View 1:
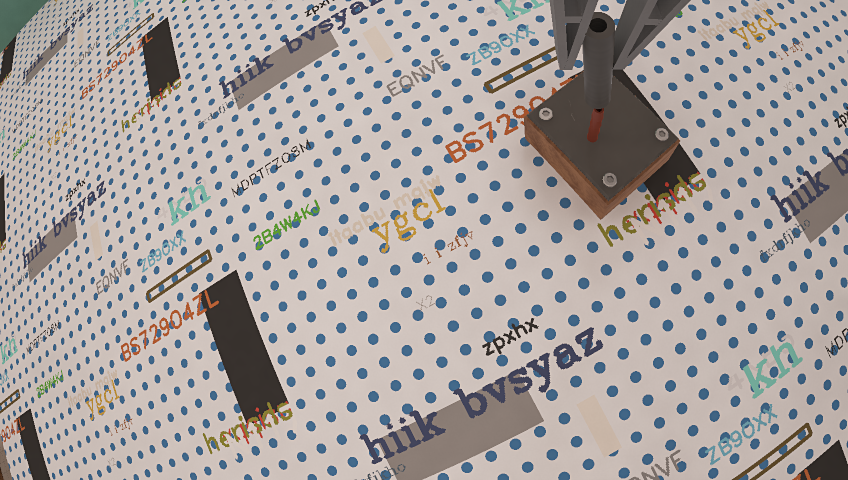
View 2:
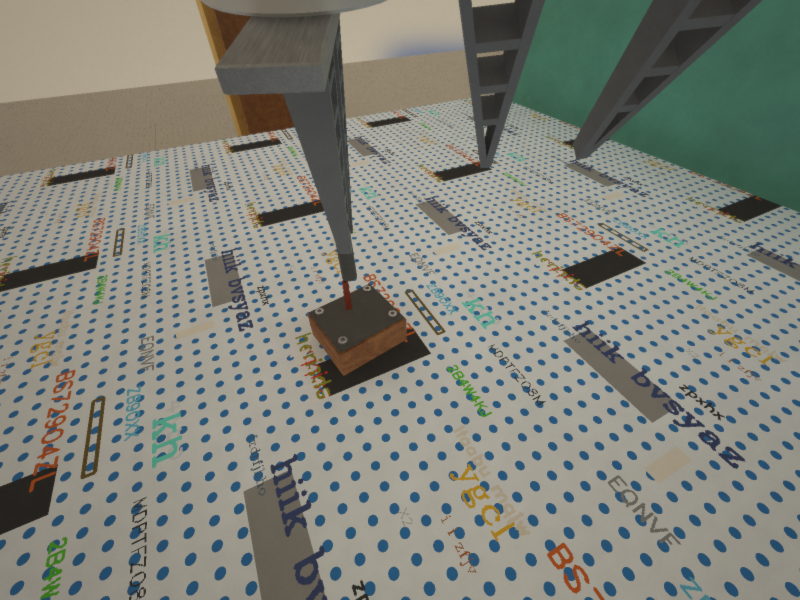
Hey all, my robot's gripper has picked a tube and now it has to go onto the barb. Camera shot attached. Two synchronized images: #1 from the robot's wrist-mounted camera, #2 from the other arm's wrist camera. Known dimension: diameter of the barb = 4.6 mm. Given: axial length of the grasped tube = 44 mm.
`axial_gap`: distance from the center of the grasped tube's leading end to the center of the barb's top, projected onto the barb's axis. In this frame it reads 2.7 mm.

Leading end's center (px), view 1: [597, 97]
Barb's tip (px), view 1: [599, 109]
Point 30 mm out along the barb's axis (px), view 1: [609, 61]
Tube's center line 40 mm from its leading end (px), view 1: [598, 33]
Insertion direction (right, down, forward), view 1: [0.22, 0.23, 0.95]
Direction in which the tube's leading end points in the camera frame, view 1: [0.32, 0.18, 0.93]
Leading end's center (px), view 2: [349, 277]
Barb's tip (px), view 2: [344, 281]
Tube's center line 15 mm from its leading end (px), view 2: [346, 256]
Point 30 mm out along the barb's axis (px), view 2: [338, 240]
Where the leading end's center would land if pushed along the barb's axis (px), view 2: [350, 280]
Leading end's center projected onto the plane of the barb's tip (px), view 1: [596, 101]

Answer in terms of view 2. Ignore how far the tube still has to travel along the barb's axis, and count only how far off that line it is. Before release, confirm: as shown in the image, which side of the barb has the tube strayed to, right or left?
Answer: Right

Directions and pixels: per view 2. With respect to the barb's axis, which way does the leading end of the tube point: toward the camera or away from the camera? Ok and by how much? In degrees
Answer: Toward, 6 degrees

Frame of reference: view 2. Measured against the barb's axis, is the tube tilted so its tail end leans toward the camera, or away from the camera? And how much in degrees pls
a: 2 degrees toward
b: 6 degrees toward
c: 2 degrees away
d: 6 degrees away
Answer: d

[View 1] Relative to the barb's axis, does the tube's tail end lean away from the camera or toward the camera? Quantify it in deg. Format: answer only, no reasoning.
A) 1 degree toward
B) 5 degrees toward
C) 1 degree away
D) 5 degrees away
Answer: B

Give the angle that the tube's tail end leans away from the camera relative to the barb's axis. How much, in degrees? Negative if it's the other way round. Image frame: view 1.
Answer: -5
